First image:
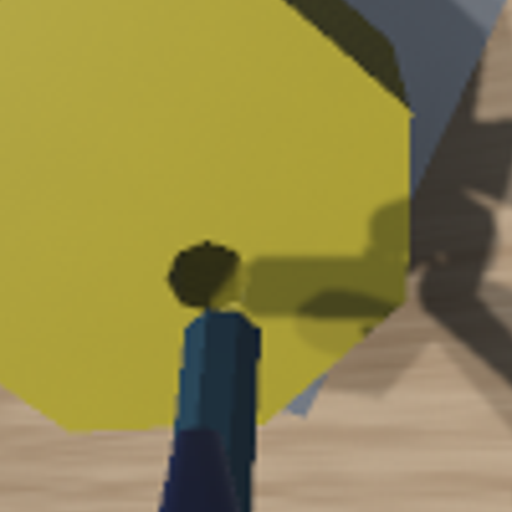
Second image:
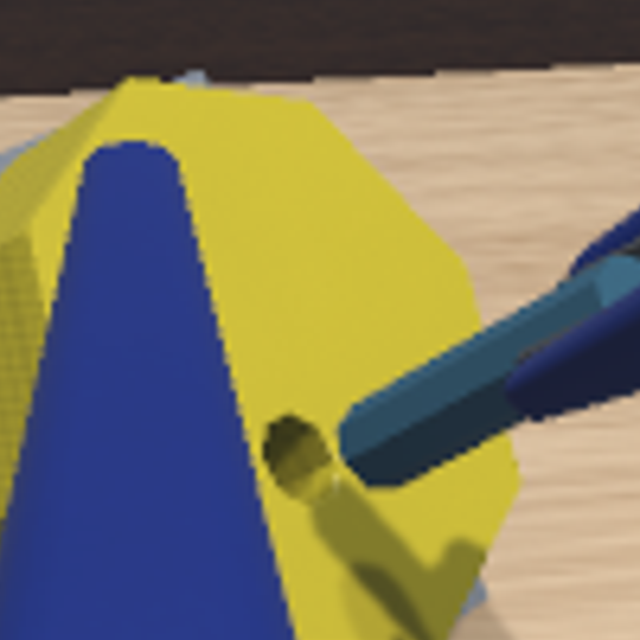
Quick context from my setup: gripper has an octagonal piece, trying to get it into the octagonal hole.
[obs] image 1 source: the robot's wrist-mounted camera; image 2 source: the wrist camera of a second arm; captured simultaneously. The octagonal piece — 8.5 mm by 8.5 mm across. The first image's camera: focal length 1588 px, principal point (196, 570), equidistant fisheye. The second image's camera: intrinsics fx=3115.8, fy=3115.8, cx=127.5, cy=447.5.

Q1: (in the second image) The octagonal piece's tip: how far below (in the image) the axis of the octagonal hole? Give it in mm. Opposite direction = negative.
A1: 2.3
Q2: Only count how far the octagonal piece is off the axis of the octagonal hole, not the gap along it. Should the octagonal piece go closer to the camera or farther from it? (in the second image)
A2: Farther
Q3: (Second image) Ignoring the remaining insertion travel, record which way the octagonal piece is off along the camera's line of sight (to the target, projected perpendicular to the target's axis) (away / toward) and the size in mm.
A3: Toward, 1.3 mm
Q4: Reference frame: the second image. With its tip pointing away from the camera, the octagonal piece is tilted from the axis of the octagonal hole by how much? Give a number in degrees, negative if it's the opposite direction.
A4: 5
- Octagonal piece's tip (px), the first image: (222, 340)
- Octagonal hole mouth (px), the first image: (208, 278)
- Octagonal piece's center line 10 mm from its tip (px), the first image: (218, 396)
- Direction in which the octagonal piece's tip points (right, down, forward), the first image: [0.06, -0.72, 0.70]
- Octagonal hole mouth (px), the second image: (300, 459)
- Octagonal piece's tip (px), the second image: (373, 447)
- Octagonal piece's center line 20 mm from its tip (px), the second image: (505, 374)
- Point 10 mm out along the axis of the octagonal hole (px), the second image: (367, 424)
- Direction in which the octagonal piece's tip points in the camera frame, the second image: [-0.54, 0.33, 0.78]
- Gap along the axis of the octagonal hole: 10.5 mm
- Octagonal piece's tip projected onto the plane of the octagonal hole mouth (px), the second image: (302, 484)
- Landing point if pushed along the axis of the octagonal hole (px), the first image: (222, 292)
